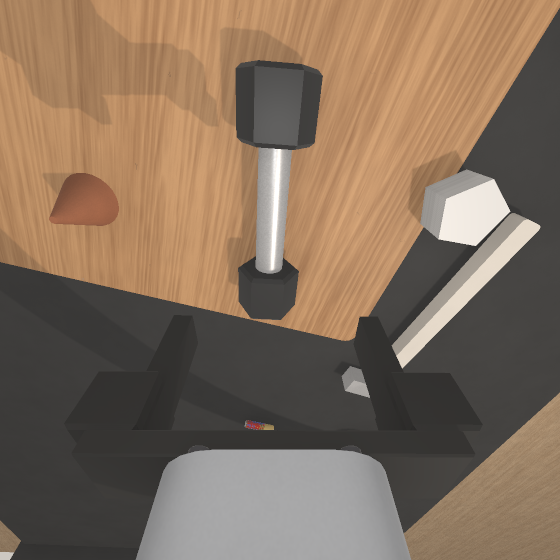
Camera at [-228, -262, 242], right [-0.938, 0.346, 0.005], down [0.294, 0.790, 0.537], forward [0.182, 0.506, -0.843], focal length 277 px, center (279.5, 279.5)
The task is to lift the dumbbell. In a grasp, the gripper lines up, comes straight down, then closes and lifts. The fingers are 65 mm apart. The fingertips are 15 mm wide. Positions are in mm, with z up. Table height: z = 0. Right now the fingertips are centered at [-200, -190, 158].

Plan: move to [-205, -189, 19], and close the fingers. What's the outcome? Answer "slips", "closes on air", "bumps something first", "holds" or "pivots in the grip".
holds

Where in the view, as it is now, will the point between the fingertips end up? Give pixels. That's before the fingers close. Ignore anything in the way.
[284, 213]

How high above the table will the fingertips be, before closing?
19 mm
